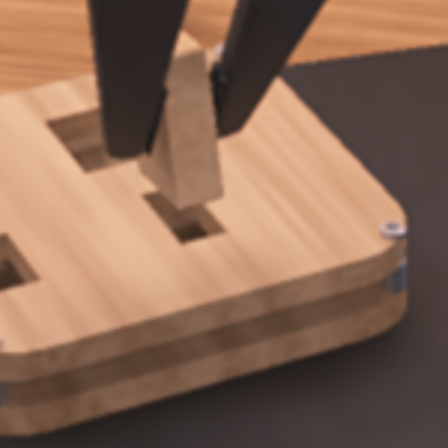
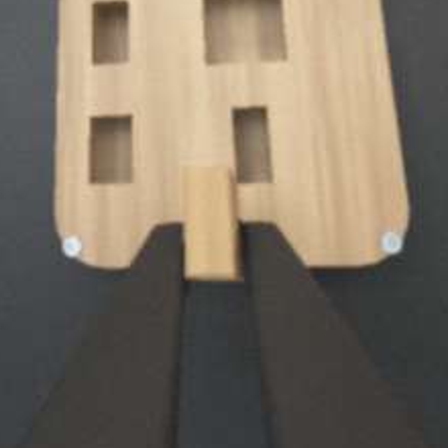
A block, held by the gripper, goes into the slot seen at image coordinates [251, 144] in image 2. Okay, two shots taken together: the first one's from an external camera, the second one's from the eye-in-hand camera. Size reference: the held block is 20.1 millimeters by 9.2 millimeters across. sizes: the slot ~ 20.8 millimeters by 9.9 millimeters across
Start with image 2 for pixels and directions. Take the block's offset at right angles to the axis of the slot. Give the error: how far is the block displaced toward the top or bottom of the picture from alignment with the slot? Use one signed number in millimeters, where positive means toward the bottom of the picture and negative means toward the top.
+21.9 mm
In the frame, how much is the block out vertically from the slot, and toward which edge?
21.9 mm, toward the bottom edge
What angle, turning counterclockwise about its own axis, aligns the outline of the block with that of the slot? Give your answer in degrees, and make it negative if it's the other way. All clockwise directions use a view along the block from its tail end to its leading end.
0
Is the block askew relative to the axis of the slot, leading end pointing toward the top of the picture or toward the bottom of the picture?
Down
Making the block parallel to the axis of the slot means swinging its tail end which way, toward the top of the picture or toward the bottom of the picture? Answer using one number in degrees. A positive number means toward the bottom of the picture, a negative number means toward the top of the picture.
8
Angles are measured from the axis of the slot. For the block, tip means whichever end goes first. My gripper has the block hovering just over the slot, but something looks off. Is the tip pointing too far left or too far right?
Too far right.
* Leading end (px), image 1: (181, 187)
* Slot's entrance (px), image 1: (183, 213)
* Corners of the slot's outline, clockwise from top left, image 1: (140, 194), (186, 182), (228, 232), (181, 245)
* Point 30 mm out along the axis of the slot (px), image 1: (176, 81)
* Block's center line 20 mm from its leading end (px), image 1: (168, 90)
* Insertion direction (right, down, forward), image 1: [0.00, 0.87, 0.49]
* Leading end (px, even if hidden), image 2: (221, 233)
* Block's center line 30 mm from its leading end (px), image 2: (208, 220)
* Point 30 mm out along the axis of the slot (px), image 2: (252, 134)
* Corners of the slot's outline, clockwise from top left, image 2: (231, 107), (267, 105), (273, 183), (236, 184)
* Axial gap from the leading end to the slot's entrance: 20.4 mm
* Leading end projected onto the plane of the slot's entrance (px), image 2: (224, 228)
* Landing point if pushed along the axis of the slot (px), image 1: (186, 278)
